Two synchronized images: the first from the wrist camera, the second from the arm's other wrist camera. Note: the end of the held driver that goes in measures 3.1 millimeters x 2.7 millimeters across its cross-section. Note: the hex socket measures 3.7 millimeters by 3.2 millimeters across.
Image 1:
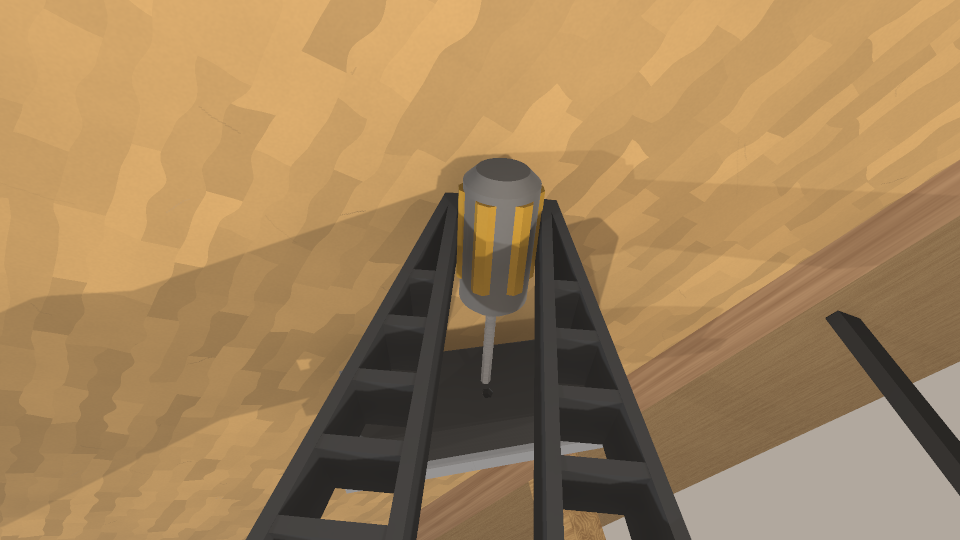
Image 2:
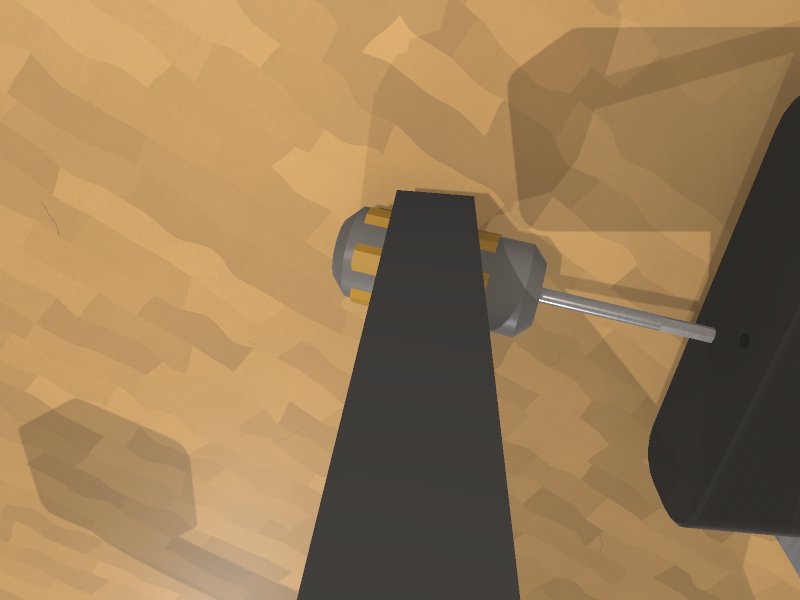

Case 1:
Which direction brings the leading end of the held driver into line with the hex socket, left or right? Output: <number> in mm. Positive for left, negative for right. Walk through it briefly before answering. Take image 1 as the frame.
Tip at (485, 381), hex socket at (487, 393)
Gap along the axis ≈ 4.7 mm
Pushed straight in, it lands at (483, 387)
Its miss has a component of 4.5 px left
Scale that way ≈ 3.05 px/mm
Offset = 4.5 / 3.05 = 1.5 mm
So: -1.5

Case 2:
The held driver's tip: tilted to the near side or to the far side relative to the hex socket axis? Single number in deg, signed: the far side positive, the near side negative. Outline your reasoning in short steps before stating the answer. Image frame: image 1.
Tip at (485, 381)
50 mm back along its center line: (496, 253)
If it were straight, that would be at (506, 286)
The difference has a component of 34.3 px to the far side
At about 2.97 px/mm, that's 34.3 / 2.97 = 11.5 mm
Its back end leans asin(11.5 / 50) = 13° that way, so its tip points to the near side
So: -13

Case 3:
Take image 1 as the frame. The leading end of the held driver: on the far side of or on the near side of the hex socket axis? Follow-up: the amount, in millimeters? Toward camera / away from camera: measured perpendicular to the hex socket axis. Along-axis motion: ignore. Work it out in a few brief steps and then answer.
Image 1: tip at (485, 381), hex socket at (487, 393)
Image 2: tip at (713, 335), hex socket at (743, 341)
Let g be the gap along the axis, d the offset away from image 1's camera, and s the offset to the right in image 1
s ≈ -1.5 mm
In image 1 it looks 3.5 mm out along the axis: 0.45 g + 0.89 d + 0.01 s = 3.5
In image 2 it looks 5.1 mm out along the axis: 0.86 g + 0.3 d - 0.42 s = 5.1
Solving: g = 4.6 mm, d = 1.6 mm
So: 1.6 mm to the far side

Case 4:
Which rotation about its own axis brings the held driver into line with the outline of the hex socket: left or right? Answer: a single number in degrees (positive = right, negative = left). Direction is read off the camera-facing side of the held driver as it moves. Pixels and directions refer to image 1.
16

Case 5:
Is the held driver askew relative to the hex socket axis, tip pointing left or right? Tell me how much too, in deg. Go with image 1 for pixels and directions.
5° right
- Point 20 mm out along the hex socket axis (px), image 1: (494, 362)
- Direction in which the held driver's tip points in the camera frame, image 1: [-0.05, 0.82, 0.57]
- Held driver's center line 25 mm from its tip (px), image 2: (581, 304)
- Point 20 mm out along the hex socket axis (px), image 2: (639, 330)
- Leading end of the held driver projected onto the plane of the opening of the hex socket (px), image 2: (737, 338)
